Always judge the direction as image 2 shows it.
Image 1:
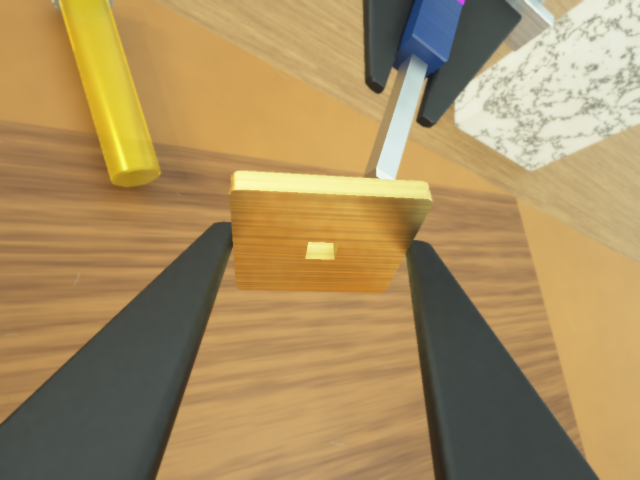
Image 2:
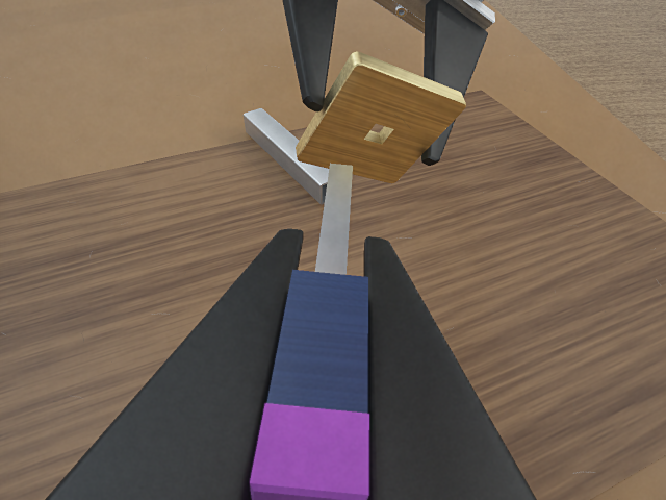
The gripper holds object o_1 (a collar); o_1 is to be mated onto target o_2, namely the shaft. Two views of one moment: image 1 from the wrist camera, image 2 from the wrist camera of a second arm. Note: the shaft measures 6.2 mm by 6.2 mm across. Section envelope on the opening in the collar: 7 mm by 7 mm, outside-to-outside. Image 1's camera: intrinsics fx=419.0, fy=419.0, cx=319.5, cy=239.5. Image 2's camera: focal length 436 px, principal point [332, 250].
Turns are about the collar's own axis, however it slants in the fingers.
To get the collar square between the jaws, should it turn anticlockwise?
no
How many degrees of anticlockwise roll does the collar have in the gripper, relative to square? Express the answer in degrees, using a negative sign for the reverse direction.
+4
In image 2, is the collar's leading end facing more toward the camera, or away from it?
toward
